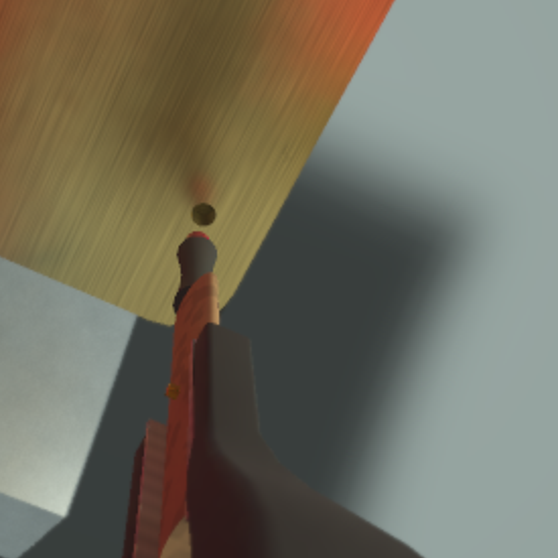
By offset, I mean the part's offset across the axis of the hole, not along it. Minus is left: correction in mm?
1 mm
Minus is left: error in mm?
-1 mm
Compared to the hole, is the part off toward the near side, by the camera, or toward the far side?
Toward the far side, 1 mm.
